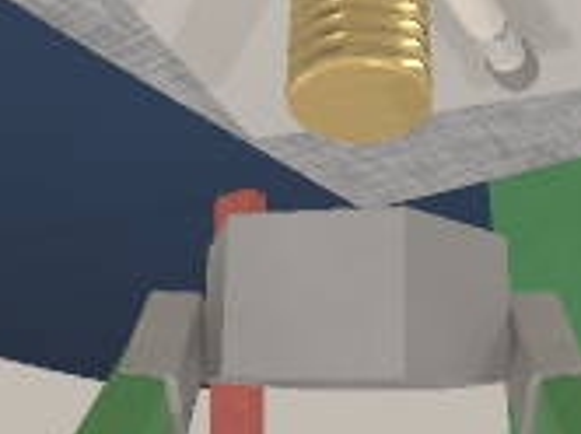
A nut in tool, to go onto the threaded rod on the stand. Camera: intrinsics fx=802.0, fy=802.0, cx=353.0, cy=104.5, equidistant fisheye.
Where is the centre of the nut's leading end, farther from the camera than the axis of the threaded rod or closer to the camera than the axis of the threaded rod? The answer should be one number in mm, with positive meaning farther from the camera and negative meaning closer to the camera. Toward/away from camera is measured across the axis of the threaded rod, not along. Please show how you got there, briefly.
Leading end at (351, 243), threaded rod at (359, 106)
Gap along the axis ≈ 23.1 mm
Pushed straight on, it lands at (351, 109)
Its miss has a component of 2.9 px farther from the camera
Scale that way ≈ 3.54 px/mm
Offset = 2.9 / 3.54 = 0.8 mm
So: 0.8
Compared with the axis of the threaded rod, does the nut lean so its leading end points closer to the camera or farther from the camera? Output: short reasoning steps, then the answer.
If it were straight, the nut would be seen about 66° from end-on
It's seen about 77° from end-on
Its tail end leans 77 - 66 = 11° farther from the camera, so its leading end points closer to the camera
So: closer
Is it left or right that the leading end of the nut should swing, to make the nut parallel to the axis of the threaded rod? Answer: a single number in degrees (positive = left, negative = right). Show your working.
Leading end at (351, 243)
20 mm back along its center line: (349, 382)
If it were straight, that would be at (351, 378)
The difference has a component of 1.8 px left
At about 7.38 px/mm, that's 1.8 / 7.38 = 0.2 mm
Its tail end leans asin(0.2 / 20) = 1° that way, so its leading end points right
So: 1
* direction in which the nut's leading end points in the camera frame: [0.01, -0.92, 0.38]
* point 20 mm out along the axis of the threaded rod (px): (360, 221)
